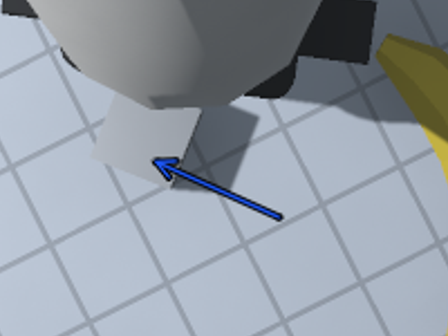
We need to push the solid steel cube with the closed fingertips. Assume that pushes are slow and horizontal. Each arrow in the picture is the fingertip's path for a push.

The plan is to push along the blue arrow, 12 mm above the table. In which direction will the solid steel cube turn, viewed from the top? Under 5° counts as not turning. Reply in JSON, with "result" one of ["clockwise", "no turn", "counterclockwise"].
{"result": "clockwise"}
